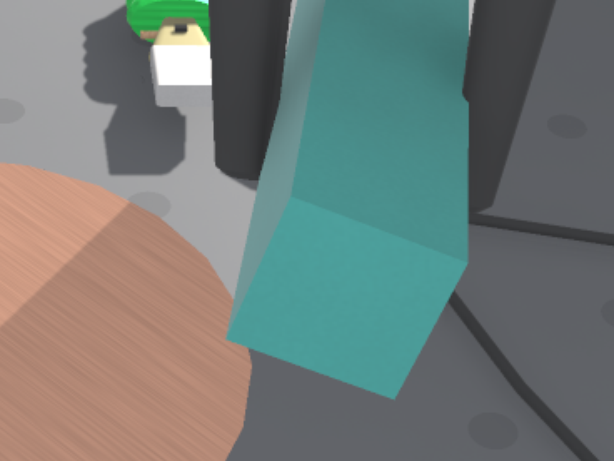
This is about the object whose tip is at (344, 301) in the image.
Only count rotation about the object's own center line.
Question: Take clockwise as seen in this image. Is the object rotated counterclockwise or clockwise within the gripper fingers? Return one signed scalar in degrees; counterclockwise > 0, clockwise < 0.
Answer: -16
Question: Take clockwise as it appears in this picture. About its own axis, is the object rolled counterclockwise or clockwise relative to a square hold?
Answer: Clockwise
